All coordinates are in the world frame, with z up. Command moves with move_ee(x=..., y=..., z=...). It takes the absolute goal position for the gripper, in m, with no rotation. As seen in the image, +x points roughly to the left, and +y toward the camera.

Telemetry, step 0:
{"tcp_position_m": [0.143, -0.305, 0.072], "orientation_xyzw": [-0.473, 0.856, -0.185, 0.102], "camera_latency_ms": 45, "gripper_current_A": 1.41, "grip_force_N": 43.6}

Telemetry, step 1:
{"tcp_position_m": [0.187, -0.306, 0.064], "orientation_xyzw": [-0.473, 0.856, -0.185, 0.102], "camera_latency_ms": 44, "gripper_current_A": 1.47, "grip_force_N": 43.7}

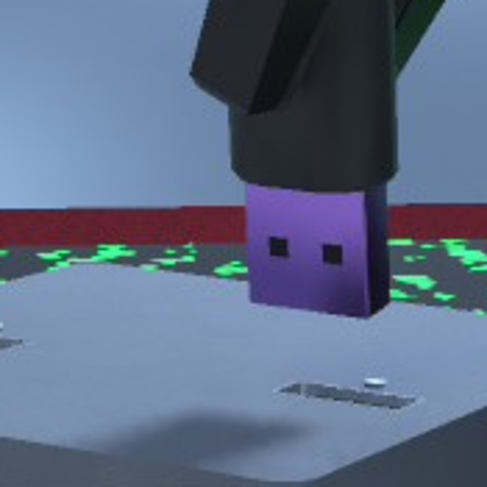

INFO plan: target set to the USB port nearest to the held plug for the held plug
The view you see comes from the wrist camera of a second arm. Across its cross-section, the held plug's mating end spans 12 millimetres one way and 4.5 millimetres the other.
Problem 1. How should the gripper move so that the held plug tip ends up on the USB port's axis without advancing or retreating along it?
move_ee(x=0.184, y=-0.307, z=0.064)

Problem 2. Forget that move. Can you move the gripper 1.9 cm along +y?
move_ee(x=0.187, y=-0.287, z=0.064)
